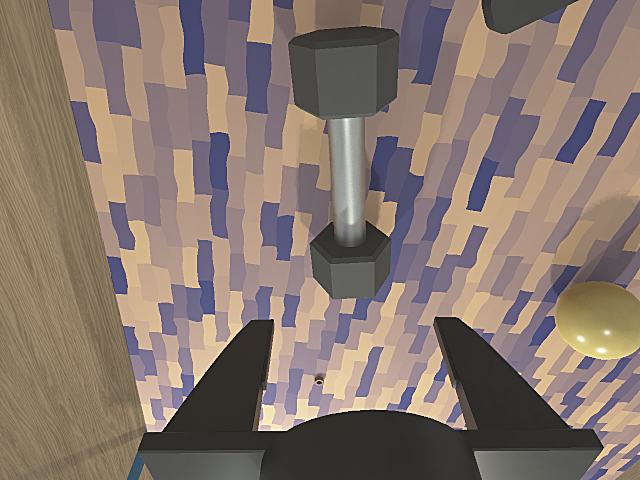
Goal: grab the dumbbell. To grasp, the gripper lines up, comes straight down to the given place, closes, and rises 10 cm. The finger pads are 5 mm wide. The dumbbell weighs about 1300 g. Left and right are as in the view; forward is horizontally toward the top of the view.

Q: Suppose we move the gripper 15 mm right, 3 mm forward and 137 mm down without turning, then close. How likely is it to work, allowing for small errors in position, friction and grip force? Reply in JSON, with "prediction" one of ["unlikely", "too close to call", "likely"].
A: {"prediction": "too close to call"}

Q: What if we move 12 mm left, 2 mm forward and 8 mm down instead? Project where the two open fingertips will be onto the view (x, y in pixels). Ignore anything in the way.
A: (246, 305) and (399, 303)

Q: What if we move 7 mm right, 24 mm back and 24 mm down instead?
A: (296, 321) and (428, 319)

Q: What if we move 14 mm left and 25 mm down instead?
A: (248, 280) and (389, 278)

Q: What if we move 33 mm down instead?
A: (281, 271) and (417, 268)

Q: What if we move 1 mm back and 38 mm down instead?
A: (282, 266) and (414, 264)

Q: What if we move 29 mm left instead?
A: (202, 322) and (361, 320)

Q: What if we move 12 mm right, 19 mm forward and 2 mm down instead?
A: (303, 282) and (472, 280)

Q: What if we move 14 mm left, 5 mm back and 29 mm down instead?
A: (250, 283) and (386, 281)
